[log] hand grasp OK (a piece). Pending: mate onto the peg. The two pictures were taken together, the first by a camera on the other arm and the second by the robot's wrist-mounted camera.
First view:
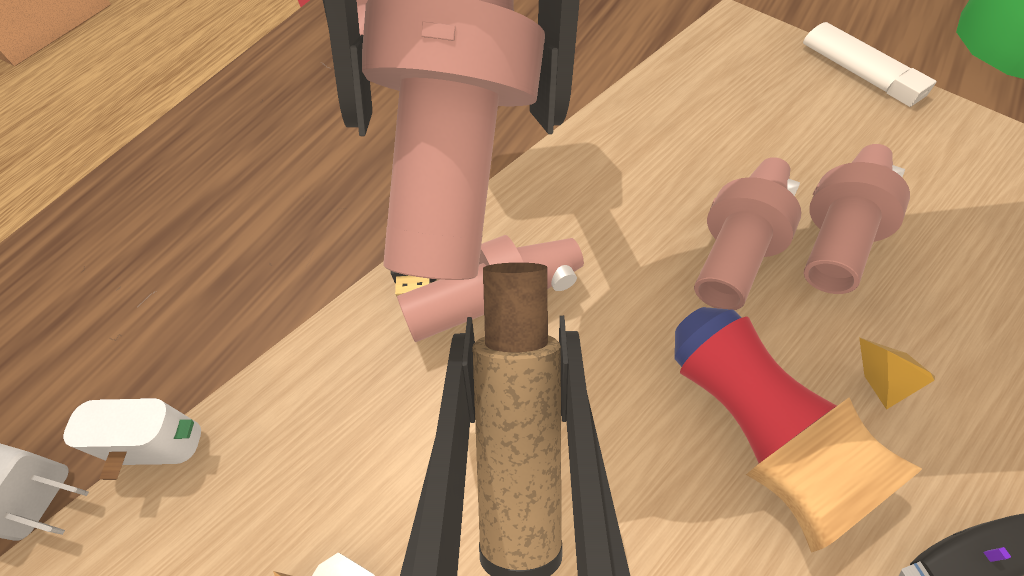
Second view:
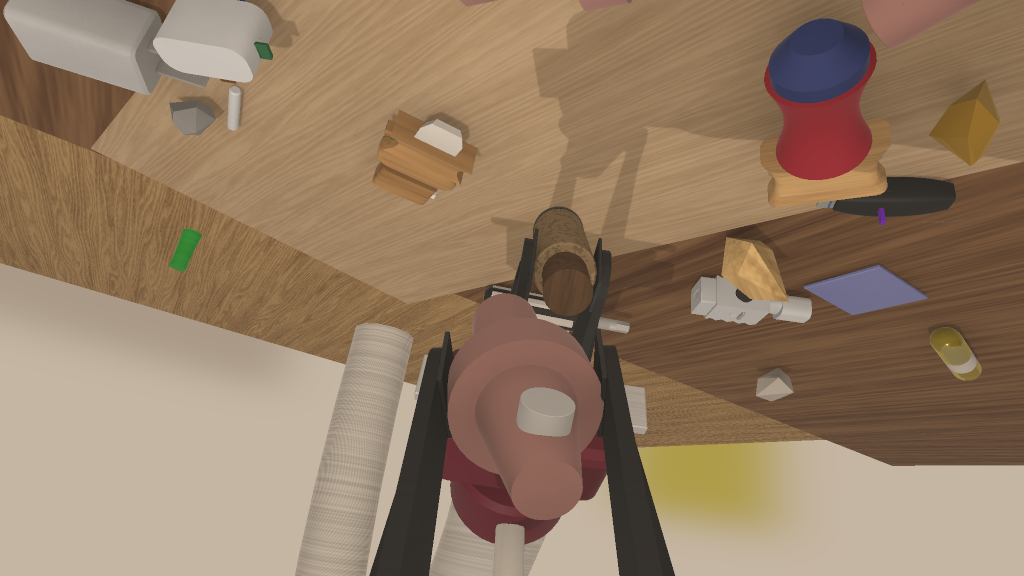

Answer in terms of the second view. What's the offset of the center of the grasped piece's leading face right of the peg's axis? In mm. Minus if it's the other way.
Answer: -19
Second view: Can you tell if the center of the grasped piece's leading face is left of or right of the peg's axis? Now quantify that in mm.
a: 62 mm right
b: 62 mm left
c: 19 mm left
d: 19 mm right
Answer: c
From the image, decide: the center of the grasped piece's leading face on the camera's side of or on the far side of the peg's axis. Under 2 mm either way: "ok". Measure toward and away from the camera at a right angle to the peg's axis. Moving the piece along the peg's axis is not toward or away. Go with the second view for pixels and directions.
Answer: far side
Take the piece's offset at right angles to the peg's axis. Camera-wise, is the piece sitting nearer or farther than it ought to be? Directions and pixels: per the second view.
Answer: farther
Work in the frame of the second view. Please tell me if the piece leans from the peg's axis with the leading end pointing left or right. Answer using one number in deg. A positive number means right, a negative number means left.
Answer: -9
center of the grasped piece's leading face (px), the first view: (431, 270)
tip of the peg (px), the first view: (515, 267)
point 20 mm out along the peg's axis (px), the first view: (513, 176)
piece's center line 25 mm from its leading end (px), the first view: (444, 145)
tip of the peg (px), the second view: (568, 292)
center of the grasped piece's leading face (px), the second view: (504, 323)
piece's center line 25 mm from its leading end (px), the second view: (514, 363)
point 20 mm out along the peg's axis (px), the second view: (572, 320)
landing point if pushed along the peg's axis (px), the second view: (504, 321)
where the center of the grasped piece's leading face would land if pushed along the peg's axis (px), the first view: (431, 278)
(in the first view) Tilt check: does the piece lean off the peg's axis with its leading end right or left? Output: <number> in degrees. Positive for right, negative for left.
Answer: -9
